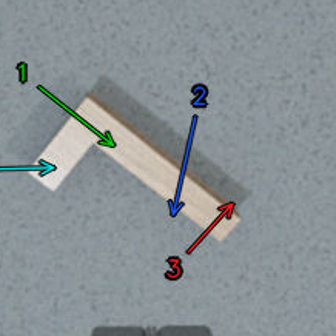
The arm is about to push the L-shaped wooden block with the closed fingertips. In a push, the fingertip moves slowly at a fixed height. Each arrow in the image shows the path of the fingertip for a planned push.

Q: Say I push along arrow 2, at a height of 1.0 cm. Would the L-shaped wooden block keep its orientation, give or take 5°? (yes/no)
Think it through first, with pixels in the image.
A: The push goes from (195, 116) to (173, 214).
In the image, it goes mostly down.
The center of mass is at (133, 163).
The push's line passes right of the center of mass.
Pushing down, right of the center of mass, turns it clockwise.
Answer: no
